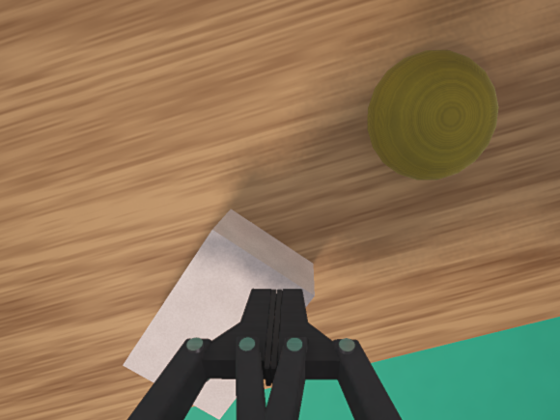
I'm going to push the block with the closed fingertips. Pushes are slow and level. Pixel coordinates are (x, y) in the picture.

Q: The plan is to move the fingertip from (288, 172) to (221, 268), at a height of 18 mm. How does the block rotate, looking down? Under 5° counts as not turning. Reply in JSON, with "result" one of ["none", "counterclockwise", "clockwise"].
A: {"result": "counterclockwise"}
